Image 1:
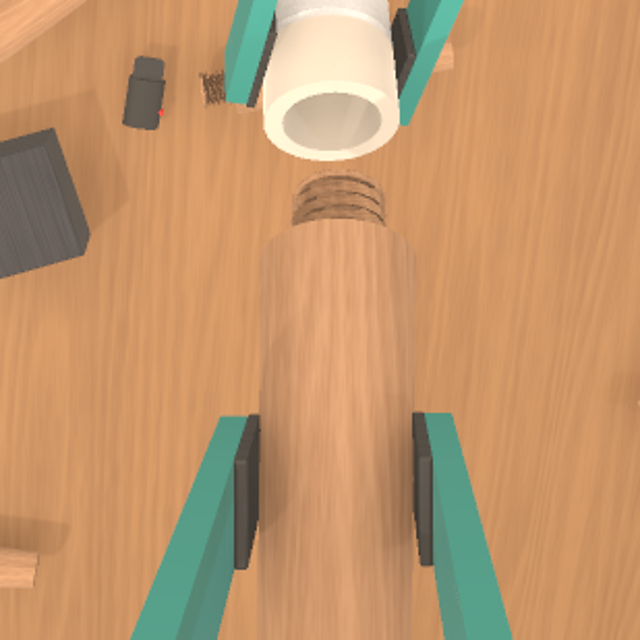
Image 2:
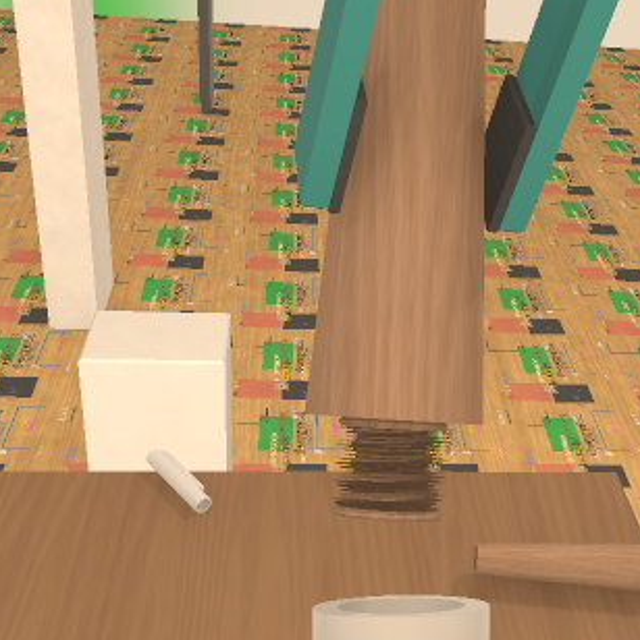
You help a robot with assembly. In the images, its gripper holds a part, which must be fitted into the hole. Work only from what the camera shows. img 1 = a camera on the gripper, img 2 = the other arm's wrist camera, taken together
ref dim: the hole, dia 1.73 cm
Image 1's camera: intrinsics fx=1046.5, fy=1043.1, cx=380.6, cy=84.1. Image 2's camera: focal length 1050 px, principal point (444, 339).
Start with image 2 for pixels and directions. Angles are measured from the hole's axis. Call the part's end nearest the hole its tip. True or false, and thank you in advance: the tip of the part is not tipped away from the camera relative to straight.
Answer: False

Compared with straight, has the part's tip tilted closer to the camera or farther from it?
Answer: Farther from the camera.

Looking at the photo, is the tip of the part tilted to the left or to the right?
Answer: To the left.

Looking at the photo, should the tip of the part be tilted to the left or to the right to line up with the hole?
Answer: To the right.

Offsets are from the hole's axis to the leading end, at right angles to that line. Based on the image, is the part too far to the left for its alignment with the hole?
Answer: Yes

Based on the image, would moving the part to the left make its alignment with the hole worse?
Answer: Yes

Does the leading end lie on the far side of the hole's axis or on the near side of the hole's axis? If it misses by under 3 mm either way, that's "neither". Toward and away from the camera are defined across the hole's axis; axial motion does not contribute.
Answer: far side

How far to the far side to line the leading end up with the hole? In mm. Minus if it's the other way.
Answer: -4.5

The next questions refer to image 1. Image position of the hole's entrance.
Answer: (332, 122)

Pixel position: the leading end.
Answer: (339, 194)

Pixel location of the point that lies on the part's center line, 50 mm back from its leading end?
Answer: (336, 488)

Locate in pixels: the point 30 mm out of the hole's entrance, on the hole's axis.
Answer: (341, 278)

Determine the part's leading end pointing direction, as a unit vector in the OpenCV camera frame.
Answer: [-0.02, -0.74, 0.67]

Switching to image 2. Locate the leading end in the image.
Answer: (387, 516)

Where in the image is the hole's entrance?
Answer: (401, 605)

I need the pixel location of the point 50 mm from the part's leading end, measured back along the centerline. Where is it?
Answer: (410, 166)

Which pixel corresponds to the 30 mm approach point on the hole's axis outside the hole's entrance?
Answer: (399, 383)

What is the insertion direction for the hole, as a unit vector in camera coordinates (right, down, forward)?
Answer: [0.01, 0.99, -0.13]

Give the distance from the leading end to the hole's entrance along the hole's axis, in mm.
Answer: 11.7 mm

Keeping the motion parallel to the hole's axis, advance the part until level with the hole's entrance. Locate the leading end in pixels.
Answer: (388, 601)

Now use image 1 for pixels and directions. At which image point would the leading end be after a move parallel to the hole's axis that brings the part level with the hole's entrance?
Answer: (335, 138)
